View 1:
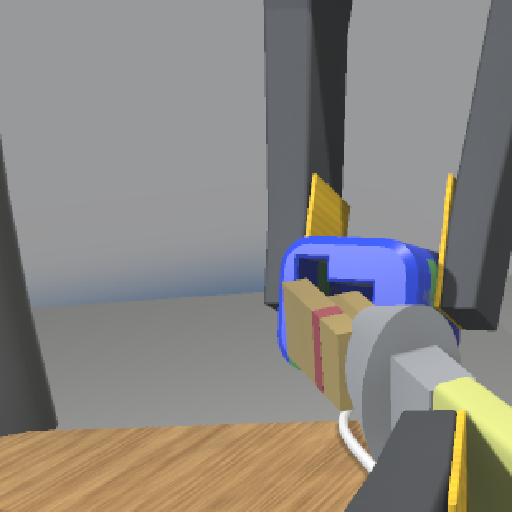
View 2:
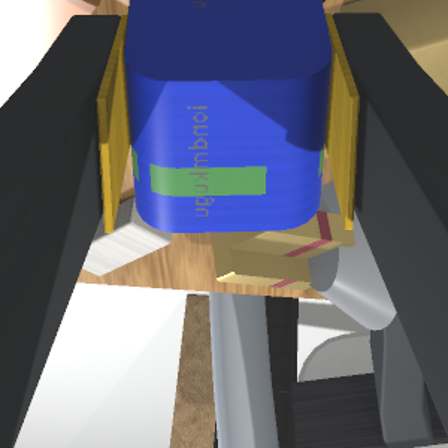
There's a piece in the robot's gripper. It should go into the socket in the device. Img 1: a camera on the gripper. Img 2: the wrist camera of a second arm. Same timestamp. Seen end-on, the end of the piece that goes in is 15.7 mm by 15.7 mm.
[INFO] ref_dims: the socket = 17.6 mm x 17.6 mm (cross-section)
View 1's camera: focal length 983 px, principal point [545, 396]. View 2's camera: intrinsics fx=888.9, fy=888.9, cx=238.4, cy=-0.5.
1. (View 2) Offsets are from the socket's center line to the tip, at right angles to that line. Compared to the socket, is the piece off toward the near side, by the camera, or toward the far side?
Toward the far side, 3 mm.
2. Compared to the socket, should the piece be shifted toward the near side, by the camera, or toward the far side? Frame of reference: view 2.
Toward the near side, 3 mm.
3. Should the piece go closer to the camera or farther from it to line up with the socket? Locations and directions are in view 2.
Closer
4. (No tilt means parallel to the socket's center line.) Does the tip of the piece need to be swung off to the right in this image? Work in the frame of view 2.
Yes.
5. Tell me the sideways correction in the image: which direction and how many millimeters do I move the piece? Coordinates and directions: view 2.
Left, 4 mm
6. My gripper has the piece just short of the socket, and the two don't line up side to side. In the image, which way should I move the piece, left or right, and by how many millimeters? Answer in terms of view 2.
Left, 4 mm
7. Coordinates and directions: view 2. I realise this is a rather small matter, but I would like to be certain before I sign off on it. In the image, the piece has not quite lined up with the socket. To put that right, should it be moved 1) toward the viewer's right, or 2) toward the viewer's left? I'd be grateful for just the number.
2
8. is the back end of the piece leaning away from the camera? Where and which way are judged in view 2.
yes
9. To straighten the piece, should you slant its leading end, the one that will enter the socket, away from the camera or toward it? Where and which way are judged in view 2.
away
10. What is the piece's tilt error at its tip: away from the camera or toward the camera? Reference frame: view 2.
The tip is off by 33.7° toward the camera.
